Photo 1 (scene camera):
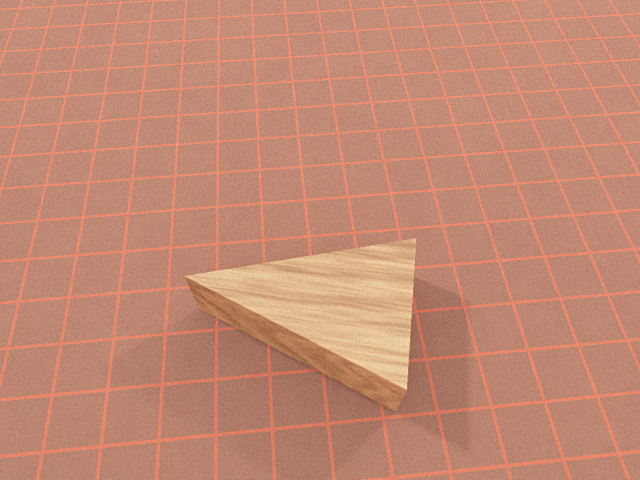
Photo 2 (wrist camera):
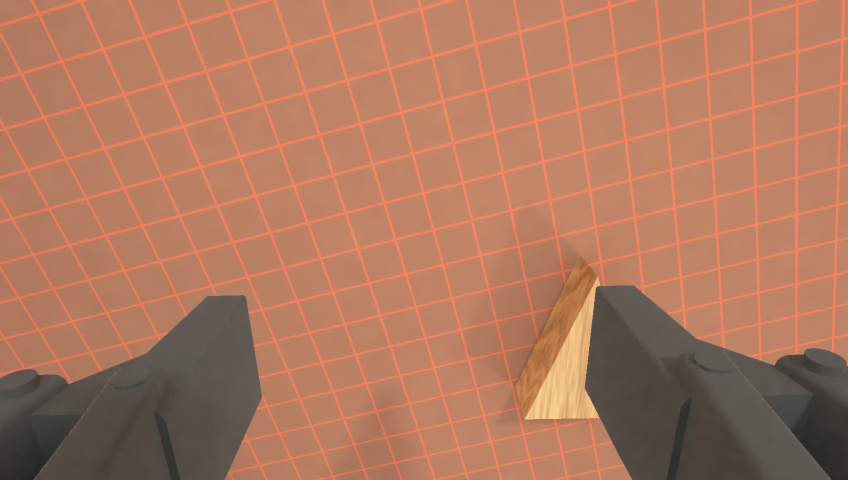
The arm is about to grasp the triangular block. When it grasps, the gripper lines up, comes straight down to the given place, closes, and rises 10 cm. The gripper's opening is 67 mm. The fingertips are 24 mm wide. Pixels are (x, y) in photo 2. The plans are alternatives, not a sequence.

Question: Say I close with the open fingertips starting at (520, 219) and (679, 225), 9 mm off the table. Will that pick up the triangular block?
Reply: No.

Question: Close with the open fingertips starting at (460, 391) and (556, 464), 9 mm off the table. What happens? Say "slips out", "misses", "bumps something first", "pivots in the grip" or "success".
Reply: misses

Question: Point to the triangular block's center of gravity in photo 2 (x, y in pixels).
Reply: (577, 359)

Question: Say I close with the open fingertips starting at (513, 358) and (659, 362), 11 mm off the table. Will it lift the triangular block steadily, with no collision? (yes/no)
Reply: yes

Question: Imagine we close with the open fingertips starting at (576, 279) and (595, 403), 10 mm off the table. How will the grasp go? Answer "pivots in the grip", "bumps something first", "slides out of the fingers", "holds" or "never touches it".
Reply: bumps something first
